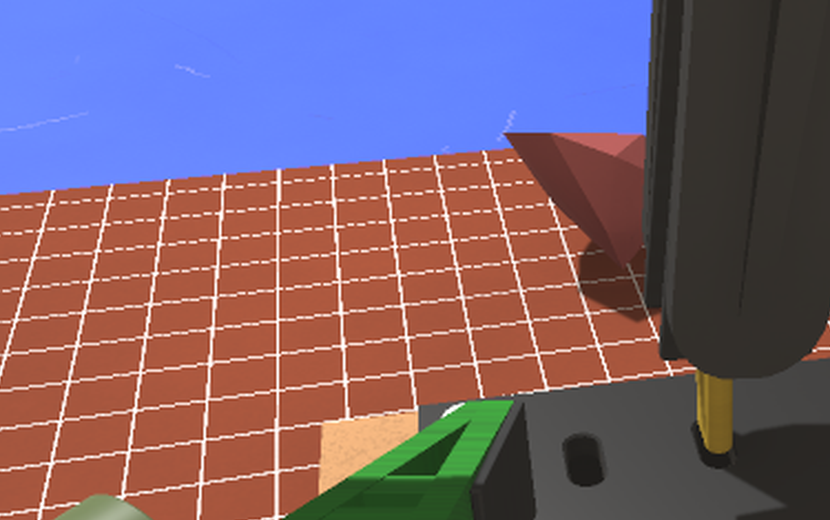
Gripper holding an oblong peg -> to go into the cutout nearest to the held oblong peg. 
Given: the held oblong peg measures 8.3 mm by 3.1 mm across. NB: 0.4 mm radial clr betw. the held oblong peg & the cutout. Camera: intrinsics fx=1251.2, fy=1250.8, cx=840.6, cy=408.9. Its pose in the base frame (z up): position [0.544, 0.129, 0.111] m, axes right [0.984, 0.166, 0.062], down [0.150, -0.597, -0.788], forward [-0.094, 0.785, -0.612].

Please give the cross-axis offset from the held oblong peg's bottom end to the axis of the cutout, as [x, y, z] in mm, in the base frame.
[0.0, 0.0, 0.0]
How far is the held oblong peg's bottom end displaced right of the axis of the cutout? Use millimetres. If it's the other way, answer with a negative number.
0.0
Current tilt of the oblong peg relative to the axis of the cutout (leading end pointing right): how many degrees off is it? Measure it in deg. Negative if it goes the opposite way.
0
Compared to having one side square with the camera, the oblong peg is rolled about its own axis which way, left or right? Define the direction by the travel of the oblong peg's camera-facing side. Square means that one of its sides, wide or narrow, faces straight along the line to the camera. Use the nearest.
Right
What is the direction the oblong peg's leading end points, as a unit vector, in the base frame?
[0.00, 0.00, -1.00]
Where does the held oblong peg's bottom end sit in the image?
(714, 432)
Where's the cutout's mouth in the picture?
(714, 442)
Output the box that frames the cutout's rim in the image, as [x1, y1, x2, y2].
[693, 418, 735, 466]
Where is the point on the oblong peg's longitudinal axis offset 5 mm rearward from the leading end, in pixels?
(714, 398)
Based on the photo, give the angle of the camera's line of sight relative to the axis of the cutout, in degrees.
51°
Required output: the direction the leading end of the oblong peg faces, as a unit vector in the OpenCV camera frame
[-0.06, 0.79, 0.61]
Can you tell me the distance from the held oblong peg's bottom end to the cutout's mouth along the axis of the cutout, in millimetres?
1.5 mm
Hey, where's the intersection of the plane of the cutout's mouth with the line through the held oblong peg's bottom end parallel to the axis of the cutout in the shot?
(714, 442)
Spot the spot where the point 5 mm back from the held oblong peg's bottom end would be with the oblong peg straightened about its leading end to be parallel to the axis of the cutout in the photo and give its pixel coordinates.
(714, 398)
